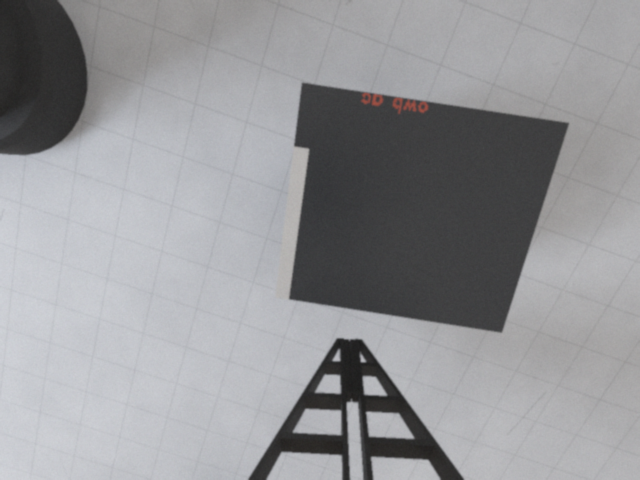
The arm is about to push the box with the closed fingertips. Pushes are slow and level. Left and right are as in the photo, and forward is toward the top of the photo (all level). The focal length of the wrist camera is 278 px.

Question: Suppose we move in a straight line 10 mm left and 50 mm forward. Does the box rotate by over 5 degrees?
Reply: Yes

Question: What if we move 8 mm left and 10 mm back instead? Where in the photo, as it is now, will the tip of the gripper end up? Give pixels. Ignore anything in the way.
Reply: (331, 362)

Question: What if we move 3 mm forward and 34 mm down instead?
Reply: (345, 303)
